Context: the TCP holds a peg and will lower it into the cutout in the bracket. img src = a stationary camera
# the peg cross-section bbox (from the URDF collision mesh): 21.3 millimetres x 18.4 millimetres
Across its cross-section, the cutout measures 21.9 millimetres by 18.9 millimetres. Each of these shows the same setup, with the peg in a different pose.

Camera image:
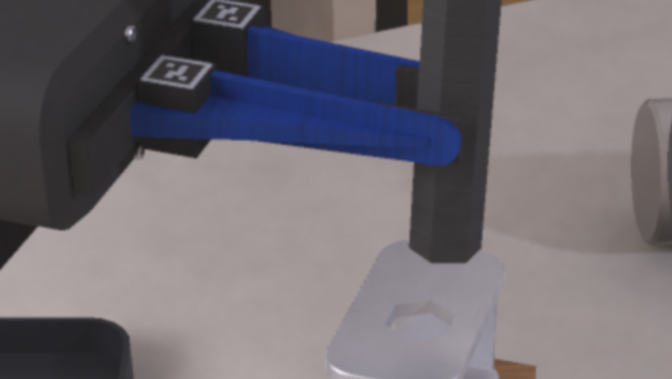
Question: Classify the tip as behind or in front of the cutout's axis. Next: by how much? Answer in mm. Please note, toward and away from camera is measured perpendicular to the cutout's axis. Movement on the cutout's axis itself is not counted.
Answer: 1 mm in front
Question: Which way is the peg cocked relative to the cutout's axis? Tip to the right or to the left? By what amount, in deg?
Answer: 2 degrees left
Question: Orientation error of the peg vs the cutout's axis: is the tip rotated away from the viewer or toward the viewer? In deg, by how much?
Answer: 7 degrees toward
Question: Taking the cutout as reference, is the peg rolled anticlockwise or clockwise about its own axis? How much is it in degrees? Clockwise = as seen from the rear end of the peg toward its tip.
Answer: 10 degrees clockwise
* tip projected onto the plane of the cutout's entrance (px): [442, 323]

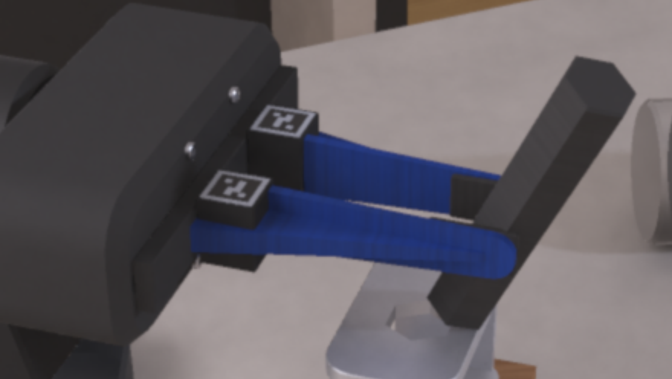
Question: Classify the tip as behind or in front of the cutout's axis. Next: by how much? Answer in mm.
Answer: 2 mm behind
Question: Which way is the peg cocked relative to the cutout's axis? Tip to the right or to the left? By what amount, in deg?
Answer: 19 degrees left
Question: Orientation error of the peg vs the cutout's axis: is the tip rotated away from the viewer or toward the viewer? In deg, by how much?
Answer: 19 degrees away
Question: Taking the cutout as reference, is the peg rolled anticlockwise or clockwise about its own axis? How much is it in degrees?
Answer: 6 degrees clockwise
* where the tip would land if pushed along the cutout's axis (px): [458, 316]

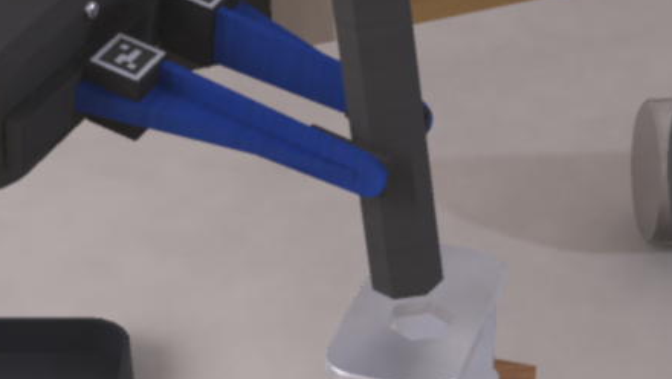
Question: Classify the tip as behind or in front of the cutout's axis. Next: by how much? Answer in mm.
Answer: 2 mm in front
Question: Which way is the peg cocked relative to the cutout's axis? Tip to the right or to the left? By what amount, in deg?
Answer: 8 degrees right
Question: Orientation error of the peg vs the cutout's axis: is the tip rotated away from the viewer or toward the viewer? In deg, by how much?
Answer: 12 degrees toward
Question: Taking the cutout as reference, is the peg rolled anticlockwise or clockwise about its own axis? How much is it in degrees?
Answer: 9 degrees clockwise
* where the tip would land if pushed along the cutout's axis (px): [407, 322]
